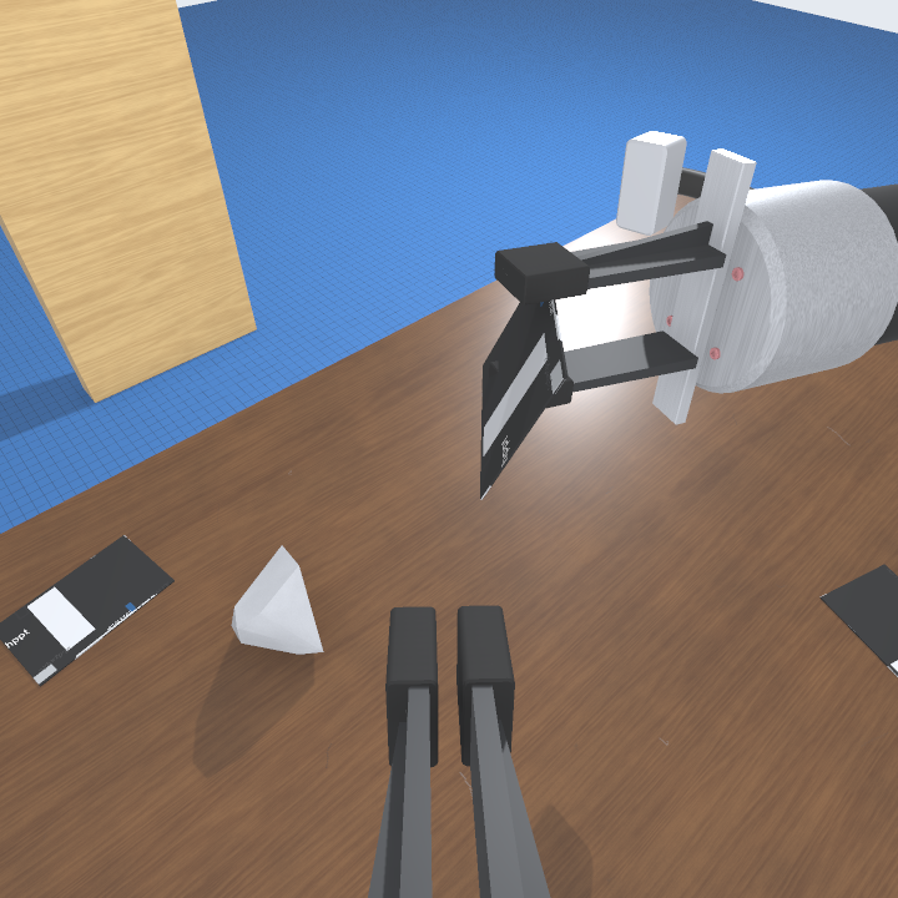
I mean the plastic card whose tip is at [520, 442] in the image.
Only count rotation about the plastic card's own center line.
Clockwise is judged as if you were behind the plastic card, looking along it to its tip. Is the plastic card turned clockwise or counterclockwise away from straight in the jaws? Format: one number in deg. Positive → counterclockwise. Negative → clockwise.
25

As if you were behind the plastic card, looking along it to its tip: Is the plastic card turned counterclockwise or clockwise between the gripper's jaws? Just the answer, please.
counterclockwise

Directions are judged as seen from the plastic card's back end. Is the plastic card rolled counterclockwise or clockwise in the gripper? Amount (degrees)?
counterclockwise, 25°

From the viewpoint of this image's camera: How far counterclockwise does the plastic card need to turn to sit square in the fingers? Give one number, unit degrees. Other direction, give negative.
25
